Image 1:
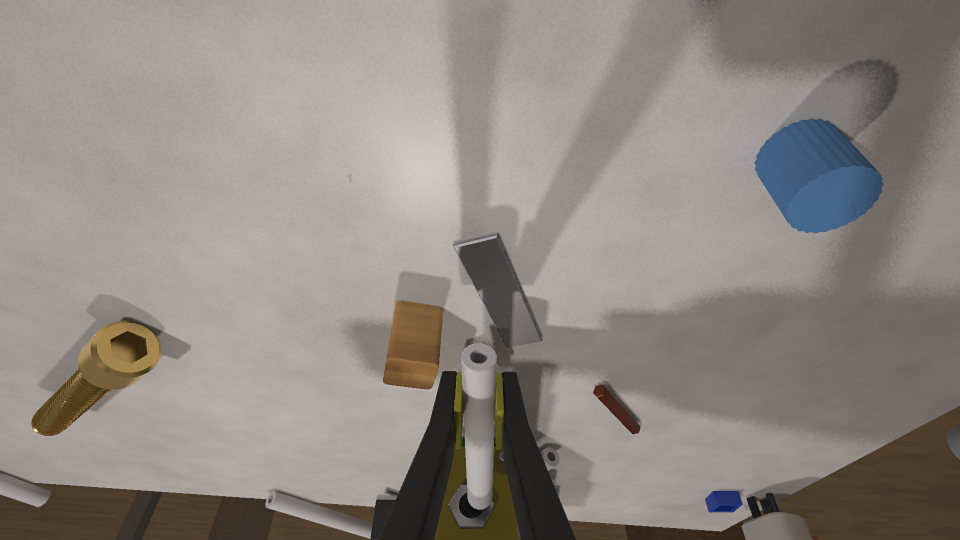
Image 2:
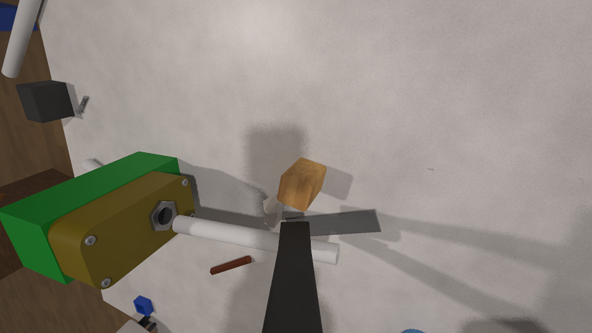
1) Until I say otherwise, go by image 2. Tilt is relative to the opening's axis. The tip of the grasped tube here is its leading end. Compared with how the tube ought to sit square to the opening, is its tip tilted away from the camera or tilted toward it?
Toward it

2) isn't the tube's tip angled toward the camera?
yes

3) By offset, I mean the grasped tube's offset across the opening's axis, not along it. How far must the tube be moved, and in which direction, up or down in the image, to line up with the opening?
2 mm up

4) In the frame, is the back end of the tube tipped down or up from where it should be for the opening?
up

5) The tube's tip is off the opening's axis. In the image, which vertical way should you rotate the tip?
Up

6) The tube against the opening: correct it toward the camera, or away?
toward the camera

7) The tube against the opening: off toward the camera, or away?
away

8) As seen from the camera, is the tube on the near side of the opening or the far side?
far
